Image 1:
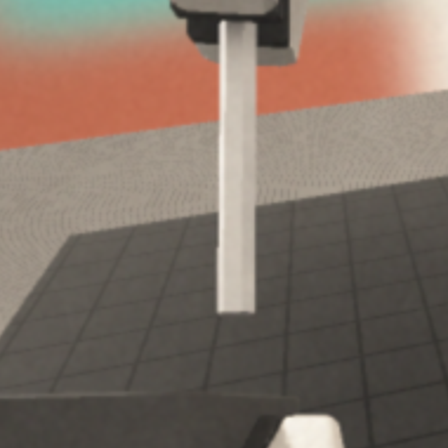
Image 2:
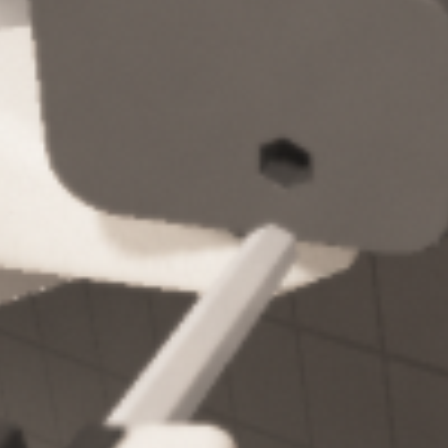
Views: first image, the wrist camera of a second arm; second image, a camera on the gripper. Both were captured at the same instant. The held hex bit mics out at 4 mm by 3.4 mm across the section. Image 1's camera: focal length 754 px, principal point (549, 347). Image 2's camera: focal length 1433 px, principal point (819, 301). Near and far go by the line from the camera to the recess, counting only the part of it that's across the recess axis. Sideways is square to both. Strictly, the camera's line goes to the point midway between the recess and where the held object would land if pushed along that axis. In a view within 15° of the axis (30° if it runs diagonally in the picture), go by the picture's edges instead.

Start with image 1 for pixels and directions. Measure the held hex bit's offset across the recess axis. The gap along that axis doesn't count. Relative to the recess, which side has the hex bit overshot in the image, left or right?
Right
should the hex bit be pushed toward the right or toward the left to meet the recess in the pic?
toward the left
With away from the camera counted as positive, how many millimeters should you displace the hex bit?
-1.0 mm
